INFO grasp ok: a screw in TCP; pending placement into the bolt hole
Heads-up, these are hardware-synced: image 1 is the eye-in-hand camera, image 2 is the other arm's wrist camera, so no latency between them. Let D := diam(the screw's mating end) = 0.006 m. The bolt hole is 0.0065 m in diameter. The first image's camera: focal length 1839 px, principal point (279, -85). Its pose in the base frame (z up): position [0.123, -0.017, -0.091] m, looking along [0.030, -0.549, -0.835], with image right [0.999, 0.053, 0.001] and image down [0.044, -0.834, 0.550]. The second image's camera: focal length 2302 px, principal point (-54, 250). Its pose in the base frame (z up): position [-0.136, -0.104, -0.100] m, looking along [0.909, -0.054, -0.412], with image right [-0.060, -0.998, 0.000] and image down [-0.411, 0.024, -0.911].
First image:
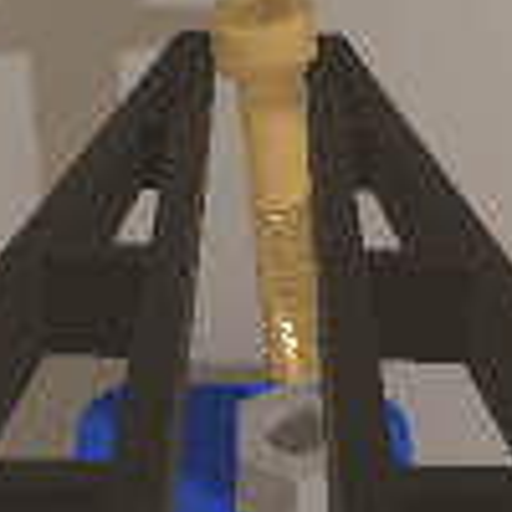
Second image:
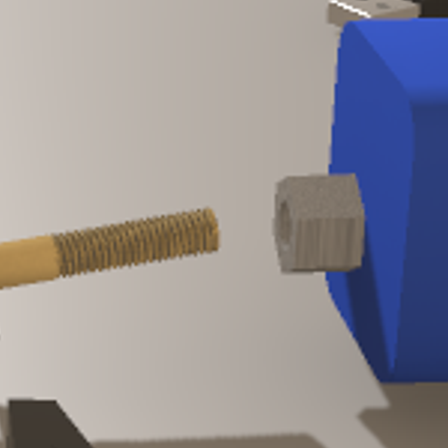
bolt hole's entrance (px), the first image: (296, 429)
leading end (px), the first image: (297, 364)
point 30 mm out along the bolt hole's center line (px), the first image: (304, 209)
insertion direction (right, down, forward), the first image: [-0.02, 0.84, 0.55]
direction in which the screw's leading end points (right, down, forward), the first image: [0.08, 0.88, 0.47]
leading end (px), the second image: (213, 229)
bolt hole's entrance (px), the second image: (284, 225)
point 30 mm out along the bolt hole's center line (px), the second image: (53, 234)
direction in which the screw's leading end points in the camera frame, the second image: [0.98, -0.17, 0.14]
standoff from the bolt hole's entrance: 9.4 mm
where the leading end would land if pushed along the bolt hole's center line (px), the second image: (285, 226)
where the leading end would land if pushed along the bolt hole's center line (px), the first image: (294, 428)
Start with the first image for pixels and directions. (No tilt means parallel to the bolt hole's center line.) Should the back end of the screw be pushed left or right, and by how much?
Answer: Right, 6.2°
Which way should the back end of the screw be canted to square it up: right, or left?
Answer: It should be canted right.
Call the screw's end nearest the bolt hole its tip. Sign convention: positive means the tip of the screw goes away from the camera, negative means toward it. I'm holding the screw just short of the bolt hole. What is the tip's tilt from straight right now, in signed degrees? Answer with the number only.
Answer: -5.3
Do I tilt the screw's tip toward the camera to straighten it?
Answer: No.
